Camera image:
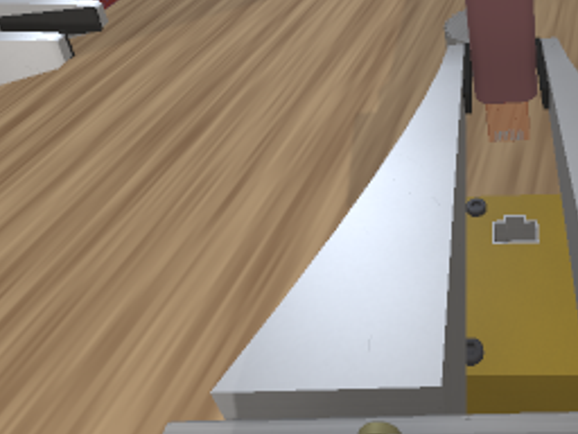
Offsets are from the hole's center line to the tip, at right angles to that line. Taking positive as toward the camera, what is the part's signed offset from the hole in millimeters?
-13.1 mm
